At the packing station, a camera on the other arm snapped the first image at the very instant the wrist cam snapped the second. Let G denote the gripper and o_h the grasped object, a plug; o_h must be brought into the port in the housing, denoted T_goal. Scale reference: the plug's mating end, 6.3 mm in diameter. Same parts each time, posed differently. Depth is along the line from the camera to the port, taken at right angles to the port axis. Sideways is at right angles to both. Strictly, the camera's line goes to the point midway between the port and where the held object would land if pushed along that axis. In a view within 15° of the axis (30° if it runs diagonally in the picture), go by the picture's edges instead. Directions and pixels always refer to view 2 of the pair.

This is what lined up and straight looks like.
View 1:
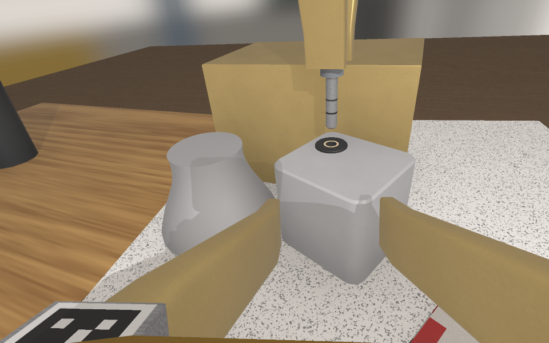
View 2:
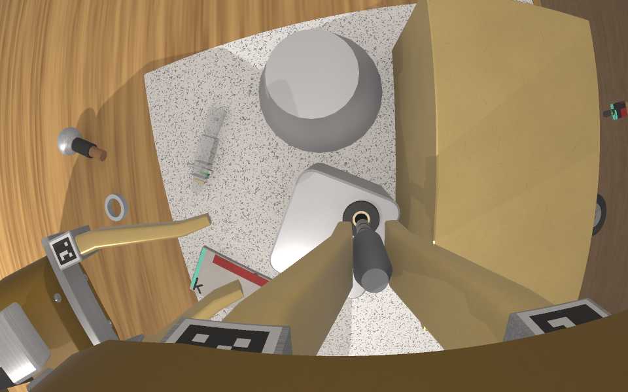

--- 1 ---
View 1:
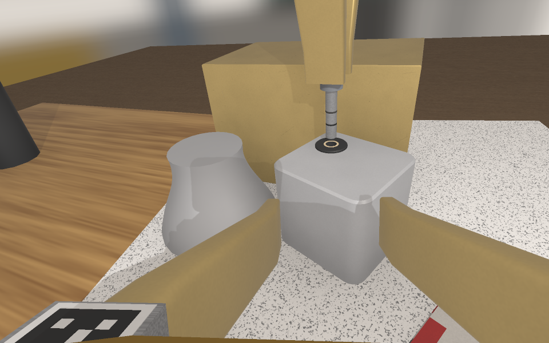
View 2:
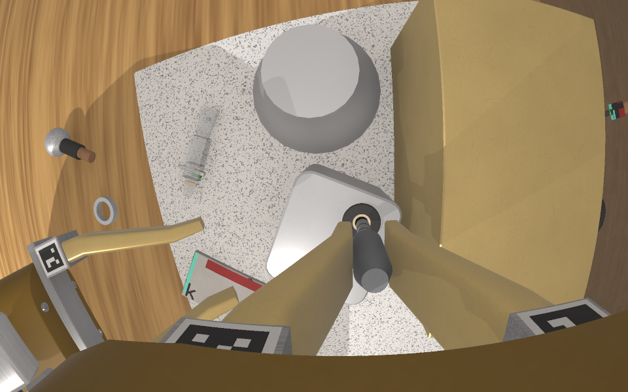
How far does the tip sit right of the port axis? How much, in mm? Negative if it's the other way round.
0
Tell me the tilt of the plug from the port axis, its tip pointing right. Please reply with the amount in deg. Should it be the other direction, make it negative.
2
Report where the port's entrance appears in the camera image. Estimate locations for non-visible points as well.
[361, 223]
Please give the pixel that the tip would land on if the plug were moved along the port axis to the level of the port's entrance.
[361, 222]

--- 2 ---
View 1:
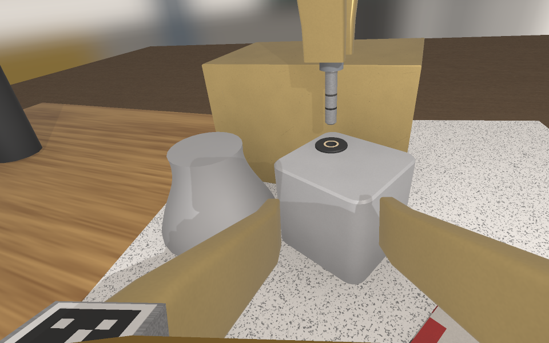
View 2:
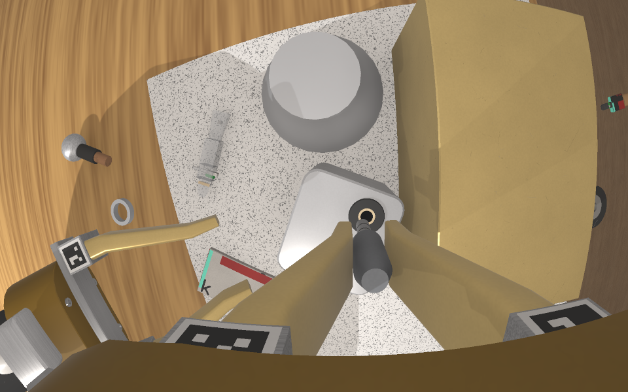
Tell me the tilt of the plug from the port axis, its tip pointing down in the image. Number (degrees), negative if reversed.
0
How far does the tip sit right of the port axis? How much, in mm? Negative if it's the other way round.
-3
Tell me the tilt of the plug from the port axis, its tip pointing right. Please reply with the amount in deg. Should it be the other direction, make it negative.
0
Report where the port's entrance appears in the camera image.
[366, 216]
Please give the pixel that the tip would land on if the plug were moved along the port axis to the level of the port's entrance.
[360, 217]

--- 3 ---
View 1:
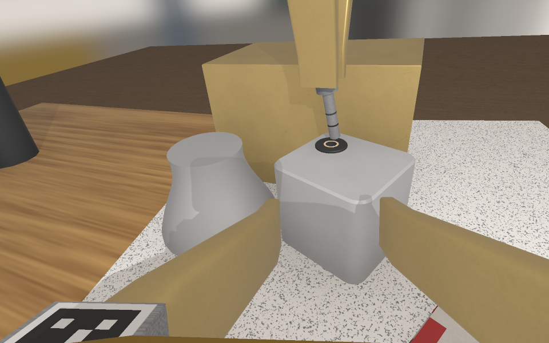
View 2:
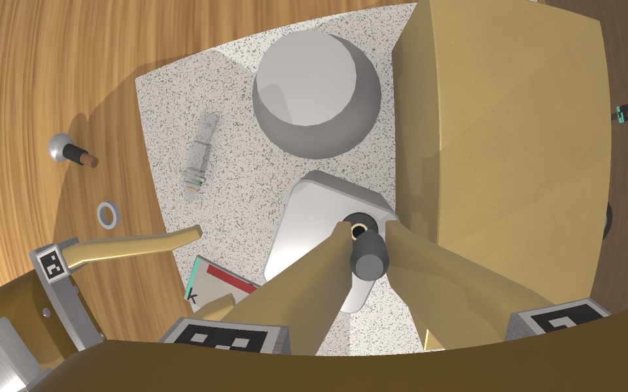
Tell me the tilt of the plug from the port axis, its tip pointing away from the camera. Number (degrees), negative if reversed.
9
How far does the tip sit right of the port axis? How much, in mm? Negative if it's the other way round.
5
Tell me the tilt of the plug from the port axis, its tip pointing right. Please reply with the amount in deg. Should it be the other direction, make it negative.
3
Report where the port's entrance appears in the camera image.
[358, 232]
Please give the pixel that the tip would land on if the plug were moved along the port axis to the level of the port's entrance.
[369, 234]

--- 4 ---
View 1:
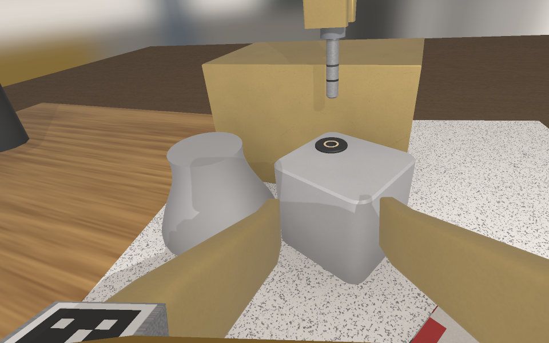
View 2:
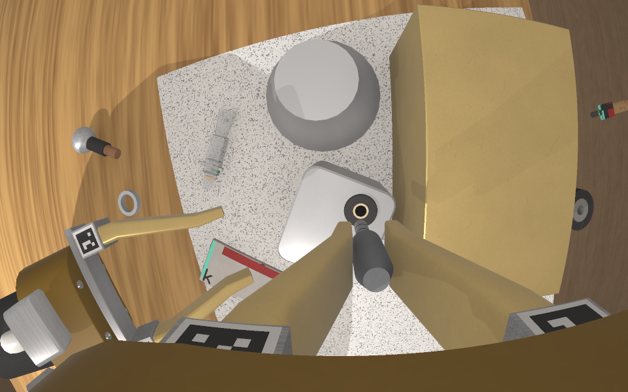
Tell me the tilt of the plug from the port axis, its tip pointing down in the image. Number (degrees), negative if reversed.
1
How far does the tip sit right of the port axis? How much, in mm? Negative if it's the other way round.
-2
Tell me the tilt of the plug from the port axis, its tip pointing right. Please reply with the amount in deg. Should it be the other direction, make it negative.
-1
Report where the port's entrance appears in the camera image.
[360, 211]
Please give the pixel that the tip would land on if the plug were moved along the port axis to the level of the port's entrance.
[357, 212]
